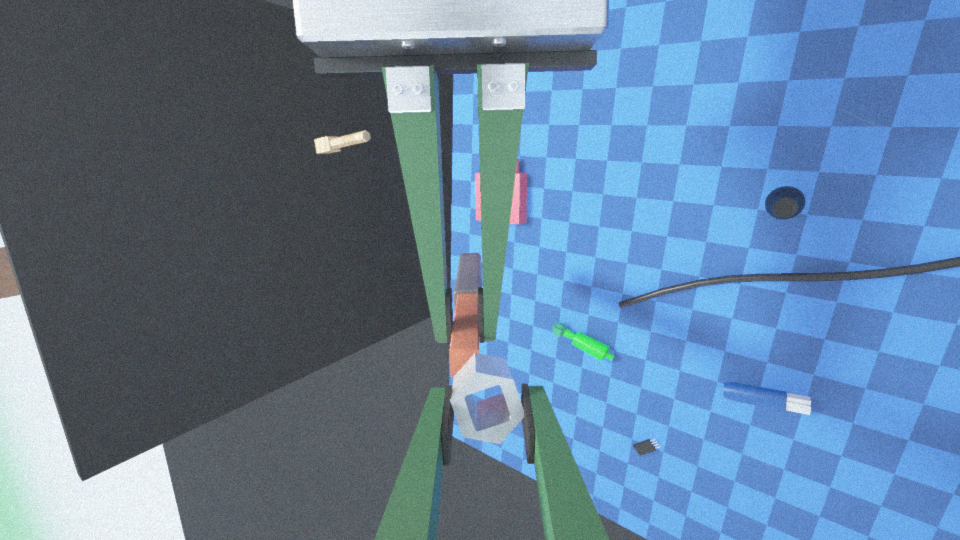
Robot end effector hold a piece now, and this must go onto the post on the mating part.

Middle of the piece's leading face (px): (485, 382)
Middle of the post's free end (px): (464, 363)
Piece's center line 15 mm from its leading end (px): (486, 394)
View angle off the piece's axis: 16.8°
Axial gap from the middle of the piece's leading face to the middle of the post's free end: 5.7 mm
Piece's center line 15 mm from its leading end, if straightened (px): (485, 403)
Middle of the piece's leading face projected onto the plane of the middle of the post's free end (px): (484, 375)

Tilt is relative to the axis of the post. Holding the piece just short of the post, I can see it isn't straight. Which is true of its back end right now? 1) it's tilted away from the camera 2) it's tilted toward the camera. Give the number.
2

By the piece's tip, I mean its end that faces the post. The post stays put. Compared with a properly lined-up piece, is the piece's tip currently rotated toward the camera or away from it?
The tip is rotated 14.0° away from the camera.

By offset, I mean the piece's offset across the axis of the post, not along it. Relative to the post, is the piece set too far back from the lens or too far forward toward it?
Too far back from the lens, 5.5 mm.

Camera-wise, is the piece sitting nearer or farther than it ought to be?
farther

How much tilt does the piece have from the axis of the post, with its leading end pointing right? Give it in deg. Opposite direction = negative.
-0.6

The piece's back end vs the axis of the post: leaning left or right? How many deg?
0.6° right

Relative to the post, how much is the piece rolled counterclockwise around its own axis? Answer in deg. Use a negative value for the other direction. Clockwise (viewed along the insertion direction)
+16.7

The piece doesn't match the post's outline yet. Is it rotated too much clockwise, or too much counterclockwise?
It's rotated too much counterclockwise.
